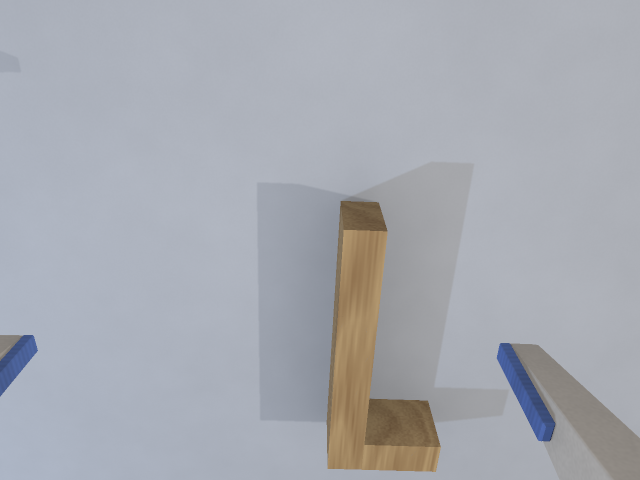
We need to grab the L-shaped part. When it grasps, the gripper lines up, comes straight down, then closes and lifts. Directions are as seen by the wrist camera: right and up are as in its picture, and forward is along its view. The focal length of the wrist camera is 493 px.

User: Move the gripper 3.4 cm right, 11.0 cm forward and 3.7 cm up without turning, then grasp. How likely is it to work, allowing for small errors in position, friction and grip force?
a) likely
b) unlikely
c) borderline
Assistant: c
